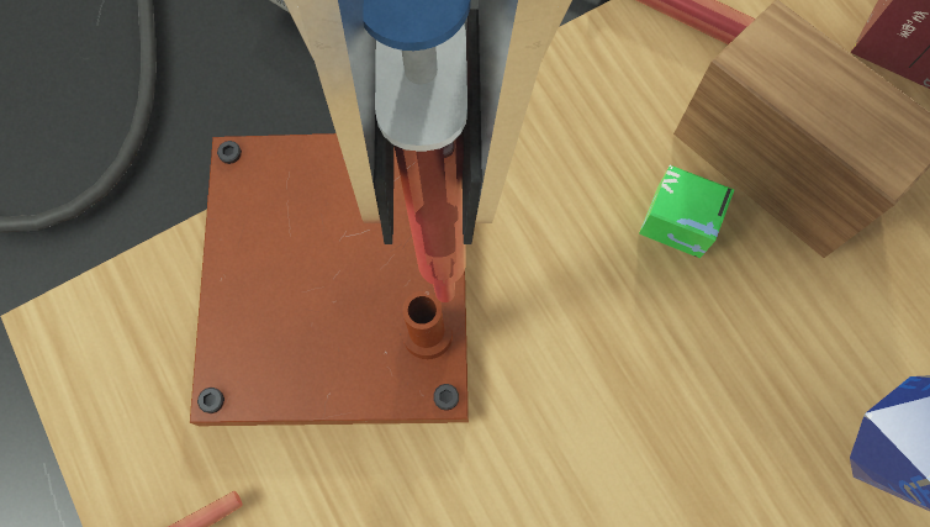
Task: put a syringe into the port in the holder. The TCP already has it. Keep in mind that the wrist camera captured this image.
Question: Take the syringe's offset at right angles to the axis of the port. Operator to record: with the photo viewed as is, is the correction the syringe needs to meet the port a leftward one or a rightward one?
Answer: Leftward
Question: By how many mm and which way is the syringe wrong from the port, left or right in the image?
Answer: 5.5 mm right
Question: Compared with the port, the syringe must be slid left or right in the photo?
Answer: Left
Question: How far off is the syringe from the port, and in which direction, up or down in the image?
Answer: 3.1 mm up
